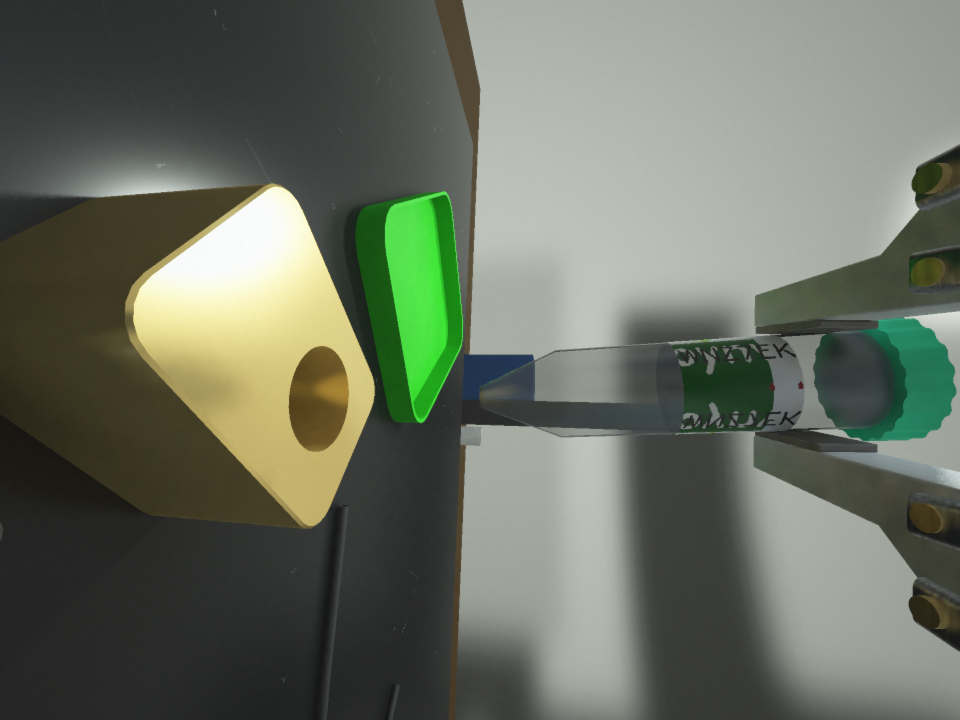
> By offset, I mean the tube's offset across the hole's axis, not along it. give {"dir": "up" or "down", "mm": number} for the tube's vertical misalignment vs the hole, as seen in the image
{"dir": "up", "mm": 1.4}
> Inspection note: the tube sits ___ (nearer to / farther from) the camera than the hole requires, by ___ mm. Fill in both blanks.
Farther from, 16.1 mm
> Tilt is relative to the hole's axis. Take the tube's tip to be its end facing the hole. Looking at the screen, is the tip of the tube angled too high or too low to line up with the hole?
Too low
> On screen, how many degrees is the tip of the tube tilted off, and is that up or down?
4°, down
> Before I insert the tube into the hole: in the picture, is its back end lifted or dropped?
Lifted
